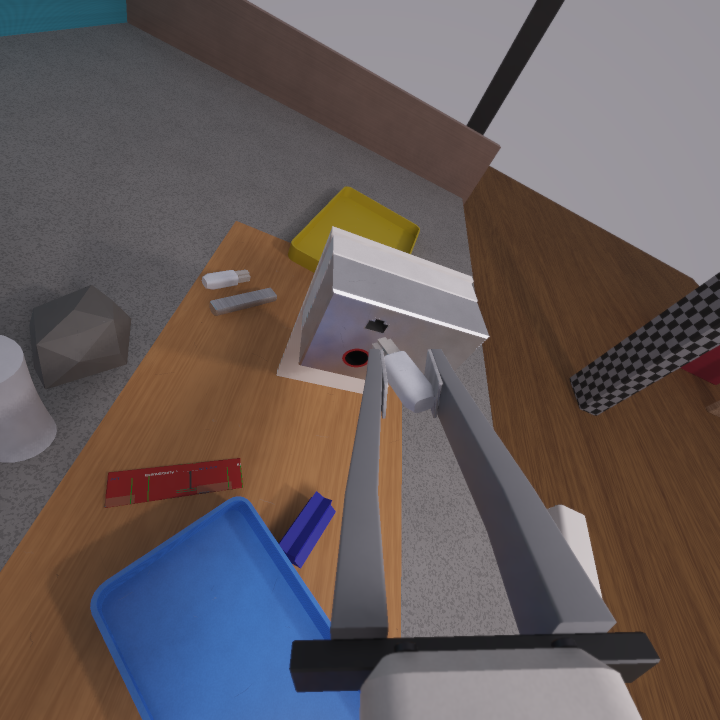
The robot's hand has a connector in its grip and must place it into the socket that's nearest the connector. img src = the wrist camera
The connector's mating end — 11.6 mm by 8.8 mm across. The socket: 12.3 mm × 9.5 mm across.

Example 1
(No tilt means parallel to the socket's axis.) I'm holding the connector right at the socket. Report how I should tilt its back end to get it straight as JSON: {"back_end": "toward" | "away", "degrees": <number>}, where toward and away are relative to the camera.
{"back_end": "away", "degrees": 7.0}
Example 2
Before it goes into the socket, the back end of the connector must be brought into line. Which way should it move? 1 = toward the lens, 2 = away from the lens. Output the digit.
2
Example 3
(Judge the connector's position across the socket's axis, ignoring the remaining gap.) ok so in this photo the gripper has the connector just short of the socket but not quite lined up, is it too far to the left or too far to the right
too far to the right
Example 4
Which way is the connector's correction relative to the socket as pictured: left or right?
Left
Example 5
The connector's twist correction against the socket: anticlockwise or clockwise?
The twist correction is clockwise.
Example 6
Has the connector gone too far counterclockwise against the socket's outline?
Yes
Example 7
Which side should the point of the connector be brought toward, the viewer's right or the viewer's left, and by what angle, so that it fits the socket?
The viewer's right, 21.7°
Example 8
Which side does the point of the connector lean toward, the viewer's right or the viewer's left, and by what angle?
The viewer's left, 21.7°
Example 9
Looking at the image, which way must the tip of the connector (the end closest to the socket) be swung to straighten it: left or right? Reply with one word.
right
